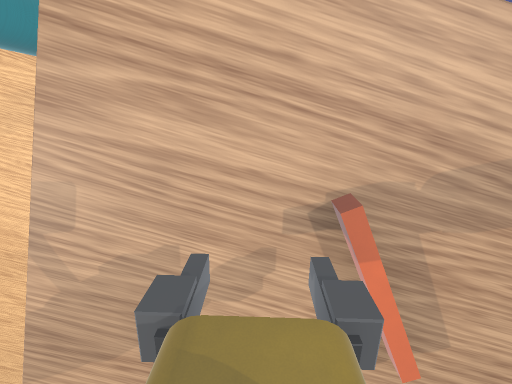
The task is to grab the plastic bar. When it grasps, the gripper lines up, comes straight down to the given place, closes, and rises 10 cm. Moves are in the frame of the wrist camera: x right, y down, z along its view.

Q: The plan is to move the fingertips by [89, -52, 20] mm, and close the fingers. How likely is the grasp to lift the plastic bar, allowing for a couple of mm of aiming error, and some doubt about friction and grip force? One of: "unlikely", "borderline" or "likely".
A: borderline

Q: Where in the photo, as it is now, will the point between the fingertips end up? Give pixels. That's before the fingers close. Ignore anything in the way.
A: [376, 192]
